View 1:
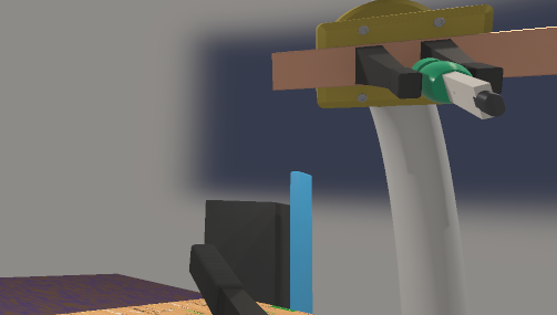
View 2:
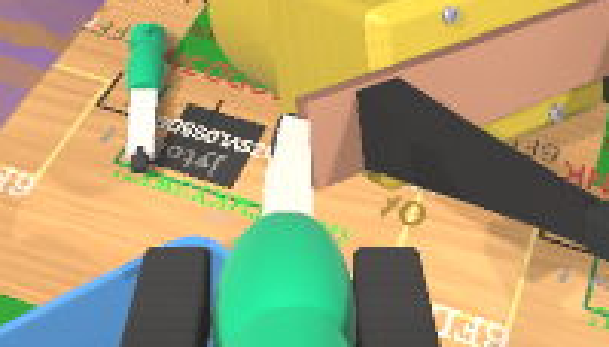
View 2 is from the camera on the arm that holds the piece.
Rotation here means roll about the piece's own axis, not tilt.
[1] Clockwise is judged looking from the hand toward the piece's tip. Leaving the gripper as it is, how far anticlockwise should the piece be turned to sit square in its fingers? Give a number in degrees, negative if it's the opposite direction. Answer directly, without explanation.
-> +15.2
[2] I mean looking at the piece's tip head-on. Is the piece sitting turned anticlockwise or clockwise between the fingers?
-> Anticlockwise
